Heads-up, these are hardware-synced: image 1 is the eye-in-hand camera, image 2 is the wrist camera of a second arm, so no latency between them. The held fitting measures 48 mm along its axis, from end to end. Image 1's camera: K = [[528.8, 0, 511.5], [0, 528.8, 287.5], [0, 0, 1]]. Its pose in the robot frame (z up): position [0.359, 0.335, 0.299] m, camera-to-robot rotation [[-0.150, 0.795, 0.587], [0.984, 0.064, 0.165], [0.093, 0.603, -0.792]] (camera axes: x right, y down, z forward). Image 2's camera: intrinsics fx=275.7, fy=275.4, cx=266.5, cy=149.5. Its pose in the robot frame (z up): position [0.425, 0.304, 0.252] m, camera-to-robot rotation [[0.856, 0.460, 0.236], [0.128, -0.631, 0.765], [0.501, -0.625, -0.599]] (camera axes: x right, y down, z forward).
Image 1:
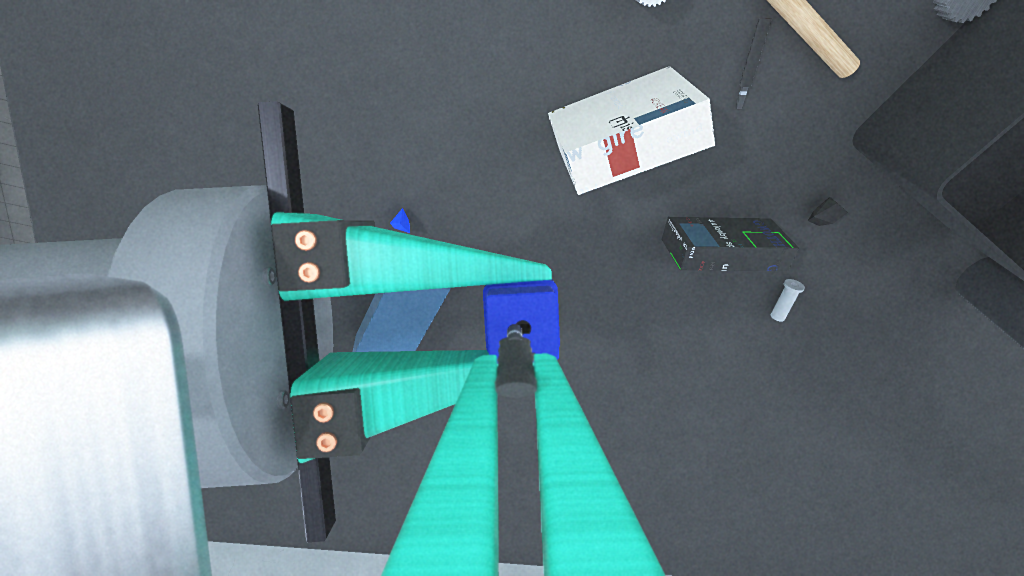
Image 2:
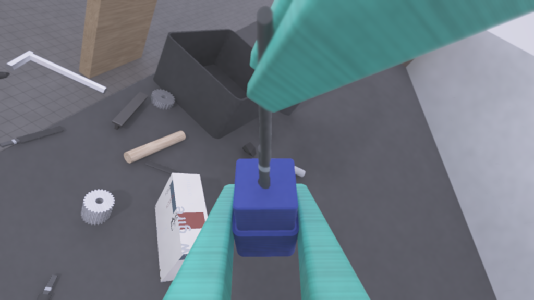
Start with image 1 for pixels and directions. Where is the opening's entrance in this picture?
(522, 328)
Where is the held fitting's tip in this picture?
(514, 331)
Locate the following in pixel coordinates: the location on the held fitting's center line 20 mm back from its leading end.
(515, 349)
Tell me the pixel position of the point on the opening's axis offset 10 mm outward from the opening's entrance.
(523, 337)
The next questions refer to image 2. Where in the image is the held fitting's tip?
(265, 183)
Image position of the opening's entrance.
(265, 181)
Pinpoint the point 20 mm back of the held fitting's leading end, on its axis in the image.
(265, 135)
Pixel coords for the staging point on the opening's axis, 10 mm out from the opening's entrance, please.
(265, 160)
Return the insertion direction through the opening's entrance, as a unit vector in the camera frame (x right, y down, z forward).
[0.00, 0.66, 0.75]
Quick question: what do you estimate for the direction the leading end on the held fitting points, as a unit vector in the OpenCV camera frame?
[0.00, 0.66, 0.75]
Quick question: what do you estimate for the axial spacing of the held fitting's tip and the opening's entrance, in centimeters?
0.18
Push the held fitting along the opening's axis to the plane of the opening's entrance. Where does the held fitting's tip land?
(265, 187)
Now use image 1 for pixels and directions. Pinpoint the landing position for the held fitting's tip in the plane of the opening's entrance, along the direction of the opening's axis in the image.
(514, 329)
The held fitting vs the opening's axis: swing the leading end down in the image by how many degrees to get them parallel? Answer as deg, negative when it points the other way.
0
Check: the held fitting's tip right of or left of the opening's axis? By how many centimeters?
0.22 cm left
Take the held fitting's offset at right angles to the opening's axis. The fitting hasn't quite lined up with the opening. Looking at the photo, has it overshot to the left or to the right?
It has overshot to the left.
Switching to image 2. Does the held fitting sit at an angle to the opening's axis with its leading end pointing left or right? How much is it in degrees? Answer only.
0 deg
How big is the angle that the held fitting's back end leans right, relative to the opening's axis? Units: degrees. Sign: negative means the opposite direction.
0
